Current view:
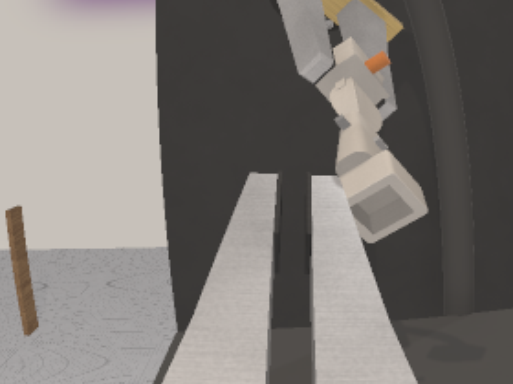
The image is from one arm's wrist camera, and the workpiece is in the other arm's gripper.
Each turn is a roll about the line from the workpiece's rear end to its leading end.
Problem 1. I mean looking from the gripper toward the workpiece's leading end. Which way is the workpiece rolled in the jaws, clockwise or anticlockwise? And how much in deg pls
12° anticlockwise
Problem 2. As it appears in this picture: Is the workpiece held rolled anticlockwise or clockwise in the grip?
clockwise
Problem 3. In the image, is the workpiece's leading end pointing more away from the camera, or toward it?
toward
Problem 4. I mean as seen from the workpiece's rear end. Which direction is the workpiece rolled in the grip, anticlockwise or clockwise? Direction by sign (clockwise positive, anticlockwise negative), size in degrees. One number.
-12
